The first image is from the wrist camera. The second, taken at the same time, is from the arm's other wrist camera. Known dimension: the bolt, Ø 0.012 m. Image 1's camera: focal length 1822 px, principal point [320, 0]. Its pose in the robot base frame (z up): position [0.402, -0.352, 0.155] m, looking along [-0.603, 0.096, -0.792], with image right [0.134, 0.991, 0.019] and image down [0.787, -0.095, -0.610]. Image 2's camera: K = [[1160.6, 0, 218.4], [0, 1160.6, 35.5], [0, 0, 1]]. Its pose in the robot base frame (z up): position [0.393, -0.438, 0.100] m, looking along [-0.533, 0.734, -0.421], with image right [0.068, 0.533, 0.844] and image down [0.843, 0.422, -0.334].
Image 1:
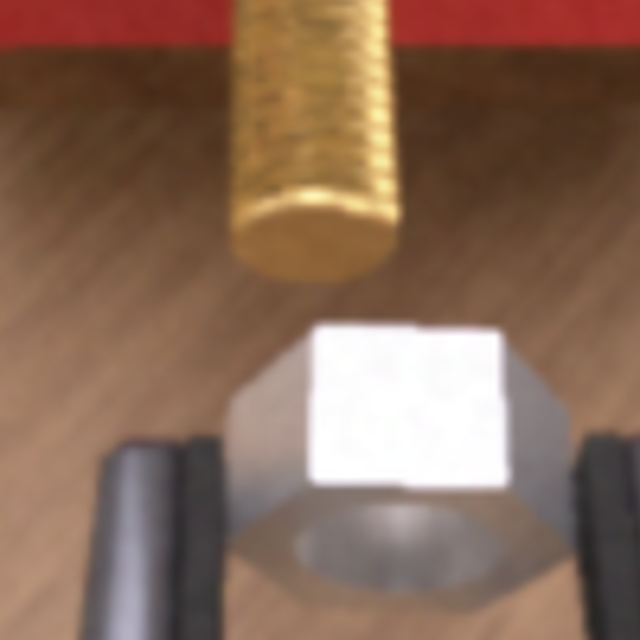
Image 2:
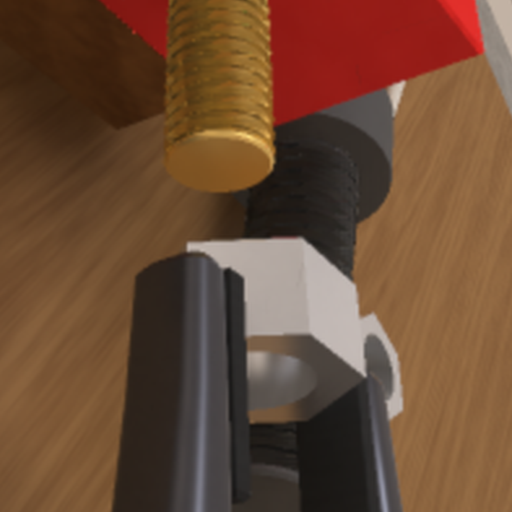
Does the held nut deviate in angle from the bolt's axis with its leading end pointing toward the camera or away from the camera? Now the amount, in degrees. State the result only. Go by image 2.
3° away

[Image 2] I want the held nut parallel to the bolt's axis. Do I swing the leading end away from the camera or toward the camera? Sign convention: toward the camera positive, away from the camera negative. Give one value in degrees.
3

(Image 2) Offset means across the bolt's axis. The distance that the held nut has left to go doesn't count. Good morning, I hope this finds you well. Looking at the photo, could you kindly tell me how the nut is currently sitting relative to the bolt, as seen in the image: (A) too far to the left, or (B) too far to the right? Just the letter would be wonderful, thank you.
B

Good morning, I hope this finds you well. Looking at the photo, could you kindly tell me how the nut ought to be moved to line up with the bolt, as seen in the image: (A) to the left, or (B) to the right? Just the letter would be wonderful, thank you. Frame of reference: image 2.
A

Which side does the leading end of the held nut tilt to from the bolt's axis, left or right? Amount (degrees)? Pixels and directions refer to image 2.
1° left

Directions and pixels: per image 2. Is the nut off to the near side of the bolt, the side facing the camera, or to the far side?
far

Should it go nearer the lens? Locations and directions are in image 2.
Yes
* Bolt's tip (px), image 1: [315, 244]
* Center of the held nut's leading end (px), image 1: [399, 401]
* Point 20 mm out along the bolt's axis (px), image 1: [320, 523]
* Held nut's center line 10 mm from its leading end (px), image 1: [400, 547]
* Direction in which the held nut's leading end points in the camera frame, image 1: [0.02, -0.76, 0.65]
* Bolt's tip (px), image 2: [219, 165]
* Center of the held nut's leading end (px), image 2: [246, 287]
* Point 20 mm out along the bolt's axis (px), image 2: [220, 347]
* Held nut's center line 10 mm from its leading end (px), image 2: [250, 380]
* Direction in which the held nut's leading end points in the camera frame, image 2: [-0.02, -0.75, 0.66]
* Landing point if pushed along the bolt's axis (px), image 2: [244, 187]
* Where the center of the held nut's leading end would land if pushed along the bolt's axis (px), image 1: [391, 244]

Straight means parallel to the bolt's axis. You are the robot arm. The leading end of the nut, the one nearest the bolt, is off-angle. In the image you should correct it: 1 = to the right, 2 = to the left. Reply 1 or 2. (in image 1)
2

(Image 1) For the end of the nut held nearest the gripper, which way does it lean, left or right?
left
